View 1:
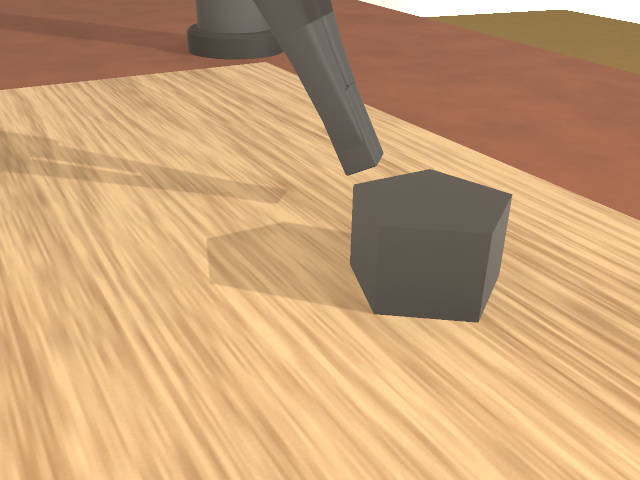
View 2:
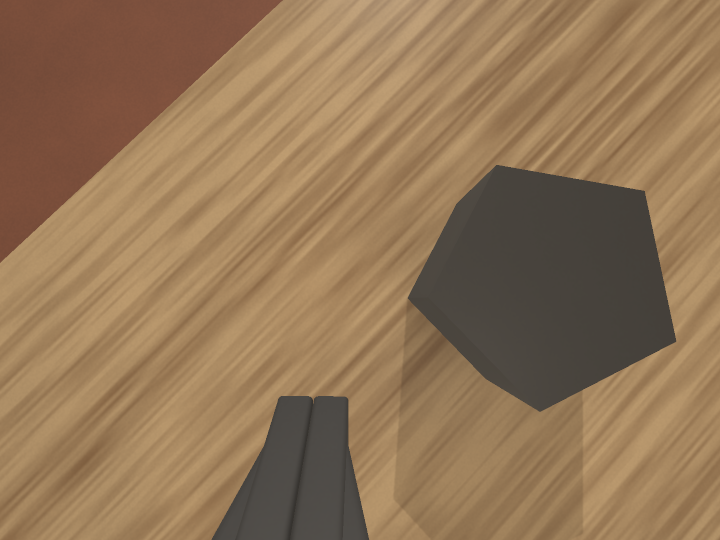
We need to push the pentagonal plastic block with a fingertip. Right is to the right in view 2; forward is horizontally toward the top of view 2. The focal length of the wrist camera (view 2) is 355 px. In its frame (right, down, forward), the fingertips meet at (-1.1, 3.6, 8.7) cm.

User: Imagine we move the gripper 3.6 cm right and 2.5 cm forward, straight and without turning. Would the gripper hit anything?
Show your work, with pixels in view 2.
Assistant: Path of the gripper's tip: (314, 419) to (460, 317)
Height above the table: 2.2 cm to 2.2 cm
After 3.1 cm, a finger hits the pentagonal plastic block at (451, 325).
Answer: Yes.
